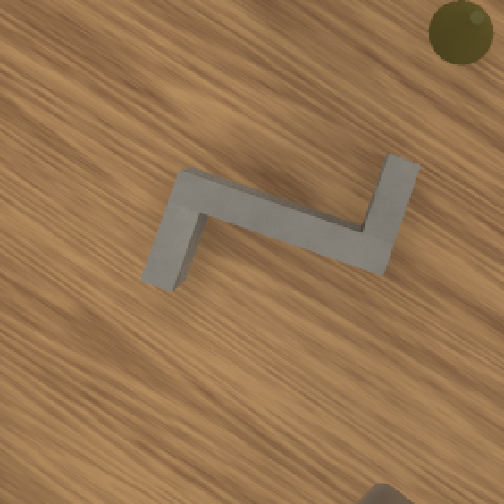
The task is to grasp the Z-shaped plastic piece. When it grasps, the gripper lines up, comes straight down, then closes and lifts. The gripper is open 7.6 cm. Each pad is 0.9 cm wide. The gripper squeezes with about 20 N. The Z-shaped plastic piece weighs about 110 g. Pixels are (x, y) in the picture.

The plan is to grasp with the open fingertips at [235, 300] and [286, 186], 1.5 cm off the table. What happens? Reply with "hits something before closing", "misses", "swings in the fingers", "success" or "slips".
success
